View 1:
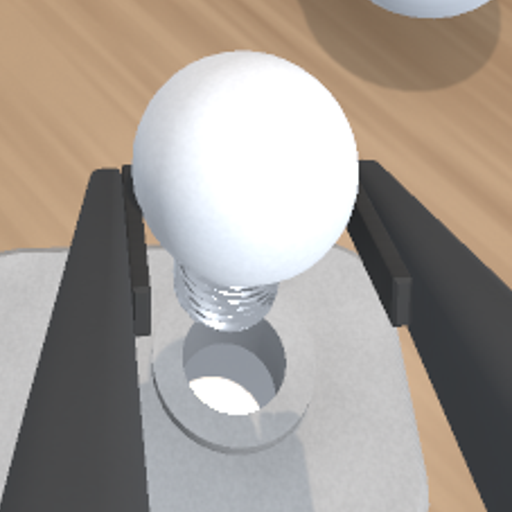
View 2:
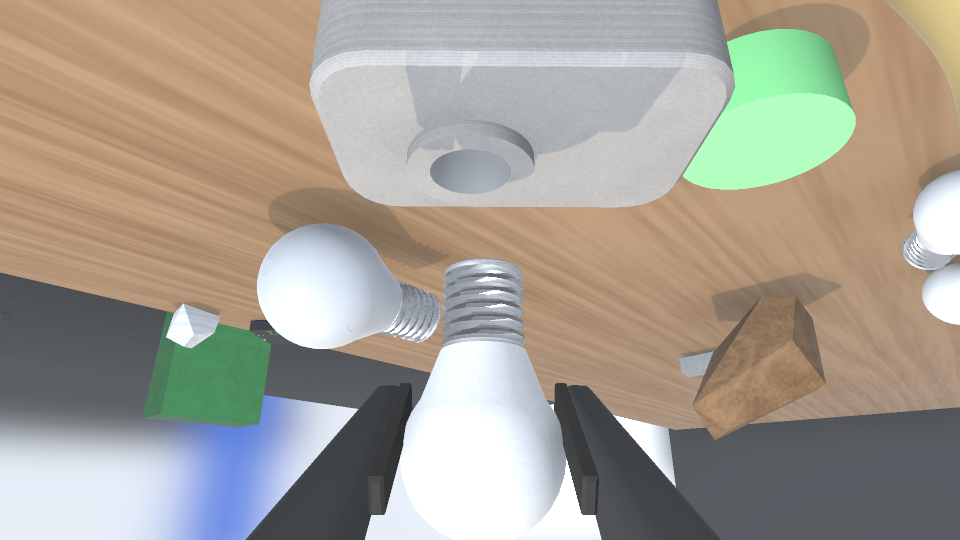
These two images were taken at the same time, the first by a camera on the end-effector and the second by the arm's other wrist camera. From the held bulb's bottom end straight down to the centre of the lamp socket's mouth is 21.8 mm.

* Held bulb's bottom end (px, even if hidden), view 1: (224, 281)
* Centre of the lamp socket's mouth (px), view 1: (234, 358)
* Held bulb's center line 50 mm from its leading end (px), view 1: (253, 108)
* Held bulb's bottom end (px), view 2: (483, 272)
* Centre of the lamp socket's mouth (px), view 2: (470, 173)
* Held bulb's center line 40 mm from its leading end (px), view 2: (483, 475)
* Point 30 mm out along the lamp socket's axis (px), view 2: (469, 303)
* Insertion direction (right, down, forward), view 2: [0.00, -0.92, 0.39]
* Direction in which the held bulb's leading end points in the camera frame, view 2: [0.00, -0.93, 0.38]
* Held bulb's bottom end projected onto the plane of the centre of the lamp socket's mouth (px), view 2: (483, 182)
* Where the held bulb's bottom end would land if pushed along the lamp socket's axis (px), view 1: (215, 335)

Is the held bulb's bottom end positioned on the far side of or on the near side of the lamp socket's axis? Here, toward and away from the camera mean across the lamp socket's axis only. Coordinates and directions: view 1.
Far side

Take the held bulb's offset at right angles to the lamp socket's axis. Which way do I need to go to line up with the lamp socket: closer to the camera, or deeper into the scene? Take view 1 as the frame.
Closer to the camera.

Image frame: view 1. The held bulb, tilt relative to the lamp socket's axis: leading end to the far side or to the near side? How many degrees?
Near side, 1°

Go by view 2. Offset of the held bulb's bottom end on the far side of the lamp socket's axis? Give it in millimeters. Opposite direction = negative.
3.9

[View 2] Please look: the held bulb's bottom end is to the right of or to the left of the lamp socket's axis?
Right

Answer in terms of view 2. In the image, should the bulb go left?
Yes
